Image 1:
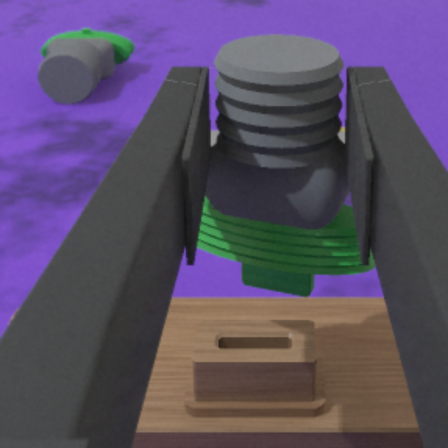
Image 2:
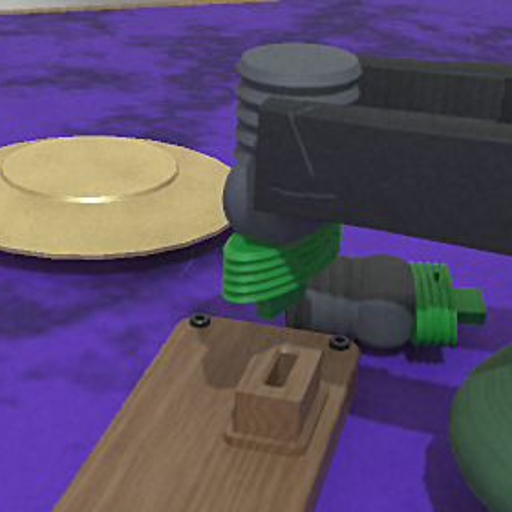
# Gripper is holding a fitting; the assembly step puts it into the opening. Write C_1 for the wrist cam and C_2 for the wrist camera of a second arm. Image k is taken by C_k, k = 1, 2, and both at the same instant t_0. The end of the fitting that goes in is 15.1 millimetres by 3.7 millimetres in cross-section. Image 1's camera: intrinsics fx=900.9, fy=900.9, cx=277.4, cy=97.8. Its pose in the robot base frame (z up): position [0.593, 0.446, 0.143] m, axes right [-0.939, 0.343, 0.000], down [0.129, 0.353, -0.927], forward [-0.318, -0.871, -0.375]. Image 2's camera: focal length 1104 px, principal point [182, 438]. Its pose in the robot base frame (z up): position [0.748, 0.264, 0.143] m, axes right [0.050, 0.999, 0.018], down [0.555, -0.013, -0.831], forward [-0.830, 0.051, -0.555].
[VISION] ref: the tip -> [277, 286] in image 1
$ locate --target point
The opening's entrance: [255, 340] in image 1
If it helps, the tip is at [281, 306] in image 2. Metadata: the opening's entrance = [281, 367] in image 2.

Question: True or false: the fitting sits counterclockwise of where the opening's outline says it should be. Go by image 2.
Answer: False.
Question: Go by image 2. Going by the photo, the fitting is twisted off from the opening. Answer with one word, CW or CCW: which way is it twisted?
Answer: CW
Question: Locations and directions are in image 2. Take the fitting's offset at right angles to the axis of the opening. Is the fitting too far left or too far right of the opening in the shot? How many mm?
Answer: Left, 1.0 mm
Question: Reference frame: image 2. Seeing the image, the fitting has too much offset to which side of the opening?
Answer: The left
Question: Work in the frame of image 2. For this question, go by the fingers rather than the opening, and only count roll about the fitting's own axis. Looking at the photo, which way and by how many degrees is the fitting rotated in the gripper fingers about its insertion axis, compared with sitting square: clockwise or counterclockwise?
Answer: clockwise, 18°
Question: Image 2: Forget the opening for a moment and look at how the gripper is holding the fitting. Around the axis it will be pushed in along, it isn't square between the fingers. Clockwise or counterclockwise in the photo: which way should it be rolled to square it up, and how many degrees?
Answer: counterclockwise, 18 degrees
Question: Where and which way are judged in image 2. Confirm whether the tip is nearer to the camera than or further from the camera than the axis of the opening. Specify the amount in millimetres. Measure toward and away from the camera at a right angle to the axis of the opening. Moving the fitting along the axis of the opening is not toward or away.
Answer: Further, 5.0 mm
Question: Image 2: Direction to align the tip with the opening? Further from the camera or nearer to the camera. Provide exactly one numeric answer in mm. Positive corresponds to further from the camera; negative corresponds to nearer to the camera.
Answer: -5.0
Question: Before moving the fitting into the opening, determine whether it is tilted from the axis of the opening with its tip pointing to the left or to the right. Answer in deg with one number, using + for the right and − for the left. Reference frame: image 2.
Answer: 0
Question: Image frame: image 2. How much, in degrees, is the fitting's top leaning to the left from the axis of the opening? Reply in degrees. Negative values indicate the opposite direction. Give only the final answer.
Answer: 0
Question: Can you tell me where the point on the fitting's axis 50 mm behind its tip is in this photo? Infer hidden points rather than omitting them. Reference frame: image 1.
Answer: [278, 59]
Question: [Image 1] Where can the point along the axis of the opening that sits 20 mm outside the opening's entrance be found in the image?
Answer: [254, 258]
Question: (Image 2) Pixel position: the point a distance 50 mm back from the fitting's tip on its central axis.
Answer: [299, 65]
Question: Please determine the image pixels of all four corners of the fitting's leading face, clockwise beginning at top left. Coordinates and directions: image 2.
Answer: [255, 315], [291, 292], [305, 296], [270, 320]
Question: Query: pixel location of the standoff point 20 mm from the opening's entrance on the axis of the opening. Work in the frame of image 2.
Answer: [287, 282]
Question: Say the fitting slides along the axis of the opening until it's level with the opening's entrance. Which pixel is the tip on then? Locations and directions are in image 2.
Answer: [277, 355]
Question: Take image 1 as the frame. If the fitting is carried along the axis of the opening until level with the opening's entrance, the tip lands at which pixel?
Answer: [277, 334]
